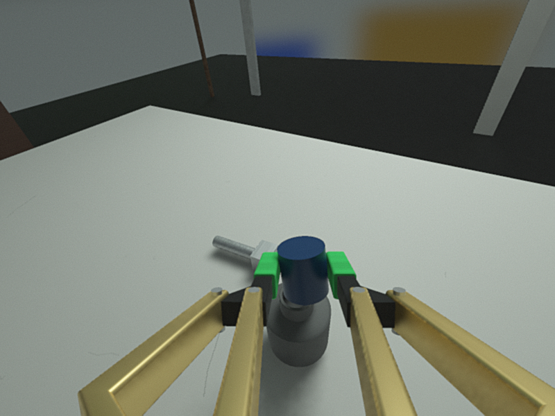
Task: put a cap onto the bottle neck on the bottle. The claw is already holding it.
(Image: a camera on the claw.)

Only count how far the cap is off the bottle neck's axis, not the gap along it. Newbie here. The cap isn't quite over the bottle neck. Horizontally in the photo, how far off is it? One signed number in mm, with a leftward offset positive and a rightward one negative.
-5.9 mm
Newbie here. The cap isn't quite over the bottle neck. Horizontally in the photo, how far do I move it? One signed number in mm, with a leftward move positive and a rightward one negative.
+5.9 mm
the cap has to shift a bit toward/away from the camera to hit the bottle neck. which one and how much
away, 7.7 mm
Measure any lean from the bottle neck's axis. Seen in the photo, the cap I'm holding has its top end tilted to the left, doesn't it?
Yes
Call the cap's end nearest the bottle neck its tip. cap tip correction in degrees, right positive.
-5
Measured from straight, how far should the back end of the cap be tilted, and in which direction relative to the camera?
19°, toward the camera
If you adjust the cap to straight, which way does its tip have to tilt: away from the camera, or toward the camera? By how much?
Away from the camera, 19 degrees
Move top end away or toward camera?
toward
